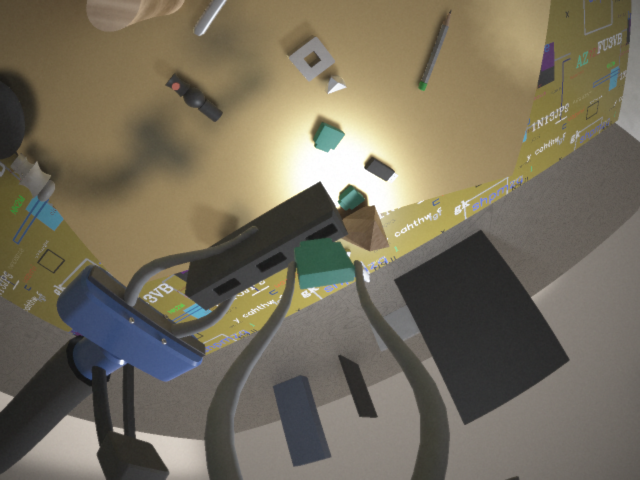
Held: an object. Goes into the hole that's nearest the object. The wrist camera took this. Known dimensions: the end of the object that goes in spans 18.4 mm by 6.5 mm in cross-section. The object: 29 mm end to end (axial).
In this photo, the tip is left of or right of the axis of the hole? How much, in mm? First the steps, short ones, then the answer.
Tip at (315, 243), hole at (321, 234)
Gap along the axis ≈ 7.3 mm
Pushed straight in, it lands at (313, 236)
Its miss has a component of 8.3 px left
Scale that way ≈ 1.7 px/mm
Offset = 8.3 / 1.7 = 4.9 mm
So: Left, 4.9 mm
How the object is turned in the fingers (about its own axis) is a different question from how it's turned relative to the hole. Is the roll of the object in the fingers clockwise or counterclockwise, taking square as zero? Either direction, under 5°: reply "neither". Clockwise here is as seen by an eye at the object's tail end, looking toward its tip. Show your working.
Across its tip, its midline runs from (300, 245) to (330, 241)
Square in the fingers, that would run from (300, 246) to (330, 241)
So it's rolled about 2° clockwise
So: neither
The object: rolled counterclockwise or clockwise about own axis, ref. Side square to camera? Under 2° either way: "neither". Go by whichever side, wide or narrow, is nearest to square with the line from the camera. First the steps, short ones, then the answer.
Across its tip, its midline runs from (300, 245) to (330, 241)
Square to the camera, that would run from (300, 249) to (329, 238)
So it's rolled about 16° clockwise
So: Clockwise
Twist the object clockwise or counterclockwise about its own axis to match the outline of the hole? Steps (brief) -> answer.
Across its tip, its midline runs from (300, 245) to (330, 241)
Matched to the hole, that would run from (302, 251) to (328, 236)
So it's rolled about 29° clockwise
So: Counterclockwise
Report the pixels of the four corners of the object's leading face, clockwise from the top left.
(300, 241), (330, 237), (329, 246), (300, 250)
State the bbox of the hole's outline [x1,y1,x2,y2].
[304, 223, 337, 245]
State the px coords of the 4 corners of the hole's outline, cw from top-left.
(304, 238), (332, 223), (337, 230), (310, 245)
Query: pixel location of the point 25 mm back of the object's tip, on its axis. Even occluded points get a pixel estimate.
(325, 273)
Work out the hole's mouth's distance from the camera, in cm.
18.3 cm
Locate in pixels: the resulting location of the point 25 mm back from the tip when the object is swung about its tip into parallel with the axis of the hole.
(324, 274)
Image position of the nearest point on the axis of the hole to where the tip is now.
(323, 242)
